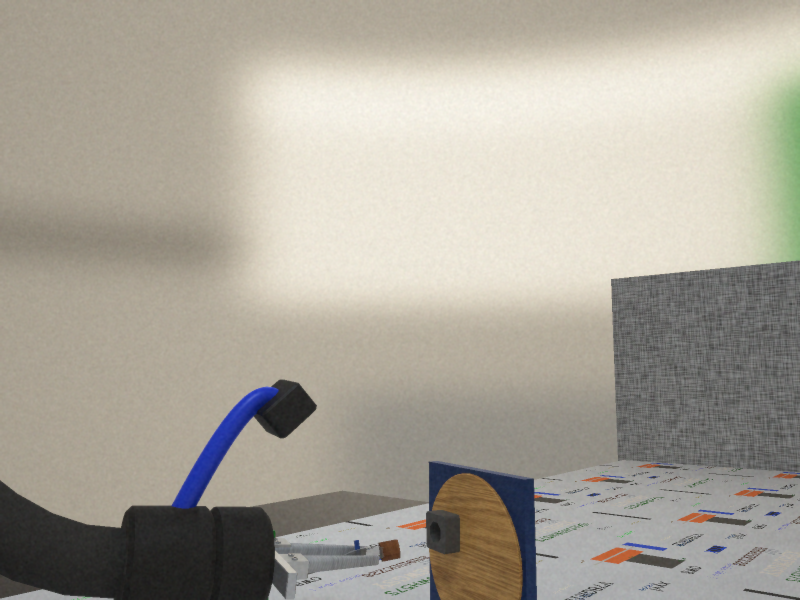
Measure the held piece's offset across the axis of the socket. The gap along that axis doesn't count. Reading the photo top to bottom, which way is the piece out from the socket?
Toward the bottom
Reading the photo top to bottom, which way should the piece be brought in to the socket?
Toward the top
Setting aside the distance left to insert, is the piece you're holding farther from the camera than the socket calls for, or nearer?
Farther
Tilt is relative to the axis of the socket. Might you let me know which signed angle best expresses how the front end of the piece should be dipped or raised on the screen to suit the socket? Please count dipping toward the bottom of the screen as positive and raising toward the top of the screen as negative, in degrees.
+3°
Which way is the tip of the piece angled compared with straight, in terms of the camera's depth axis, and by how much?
Toward the camera, 20°
